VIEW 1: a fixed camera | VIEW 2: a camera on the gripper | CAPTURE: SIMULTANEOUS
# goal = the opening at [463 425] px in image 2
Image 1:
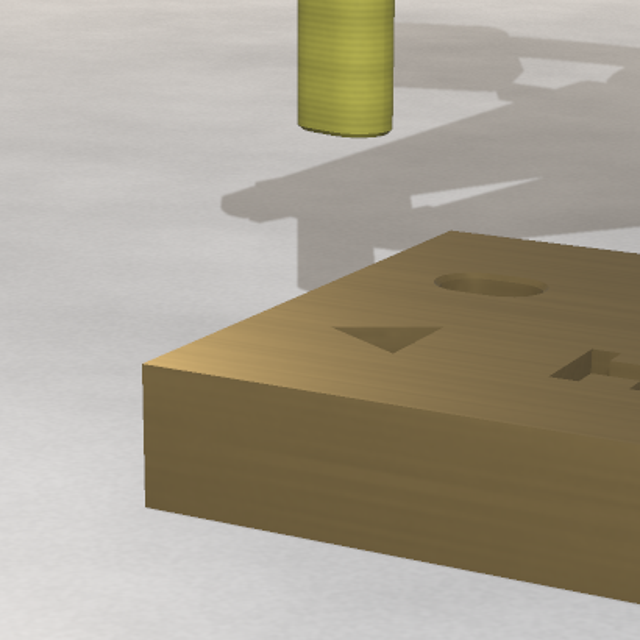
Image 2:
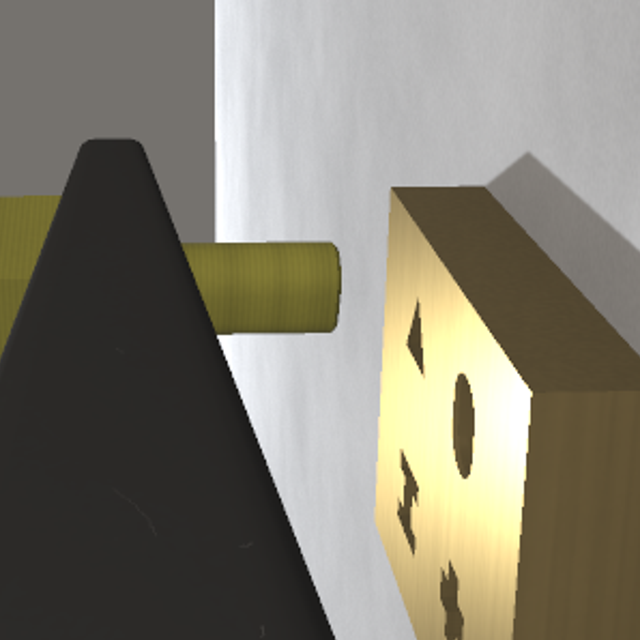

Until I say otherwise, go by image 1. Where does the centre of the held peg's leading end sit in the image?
(344, 130)
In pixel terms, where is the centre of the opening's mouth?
(491, 284)
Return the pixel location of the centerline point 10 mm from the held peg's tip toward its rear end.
(345, 30)
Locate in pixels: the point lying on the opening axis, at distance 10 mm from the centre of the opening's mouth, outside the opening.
(494, 186)
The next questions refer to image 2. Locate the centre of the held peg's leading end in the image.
(335, 287)
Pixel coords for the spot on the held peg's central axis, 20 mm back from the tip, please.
(152, 289)
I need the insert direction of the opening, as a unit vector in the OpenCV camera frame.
[1.00, -0.01, 0.05]
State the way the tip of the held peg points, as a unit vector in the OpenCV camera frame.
[1.00, -0.01, 0.05]
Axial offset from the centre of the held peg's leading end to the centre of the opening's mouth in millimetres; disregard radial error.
14.5 mm
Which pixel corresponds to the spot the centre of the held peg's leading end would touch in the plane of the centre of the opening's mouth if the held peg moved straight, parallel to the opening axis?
(466, 285)
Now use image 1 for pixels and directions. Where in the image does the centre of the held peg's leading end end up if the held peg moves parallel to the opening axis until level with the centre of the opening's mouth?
(343, 270)
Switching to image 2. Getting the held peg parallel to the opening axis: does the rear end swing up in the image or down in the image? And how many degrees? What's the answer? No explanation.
0°
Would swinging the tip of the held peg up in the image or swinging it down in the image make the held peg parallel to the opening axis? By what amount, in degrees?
0°
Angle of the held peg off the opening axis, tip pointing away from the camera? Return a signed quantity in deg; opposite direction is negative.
0
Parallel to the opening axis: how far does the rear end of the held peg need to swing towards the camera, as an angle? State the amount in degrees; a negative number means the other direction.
0
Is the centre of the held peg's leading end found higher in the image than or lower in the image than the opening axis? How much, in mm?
15.2 mm higher
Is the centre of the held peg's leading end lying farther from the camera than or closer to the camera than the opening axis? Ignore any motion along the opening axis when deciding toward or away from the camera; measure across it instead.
closer
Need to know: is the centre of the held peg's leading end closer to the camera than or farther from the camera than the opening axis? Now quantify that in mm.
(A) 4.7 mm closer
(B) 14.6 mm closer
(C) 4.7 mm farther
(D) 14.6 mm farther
A
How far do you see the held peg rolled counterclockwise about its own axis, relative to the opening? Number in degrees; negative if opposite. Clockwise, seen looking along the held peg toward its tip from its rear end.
-16
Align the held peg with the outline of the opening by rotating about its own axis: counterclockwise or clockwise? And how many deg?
16° counterclockwise
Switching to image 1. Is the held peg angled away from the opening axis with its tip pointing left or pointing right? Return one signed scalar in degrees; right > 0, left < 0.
0
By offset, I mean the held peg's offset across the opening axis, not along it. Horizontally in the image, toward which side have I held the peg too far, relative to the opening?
The left.
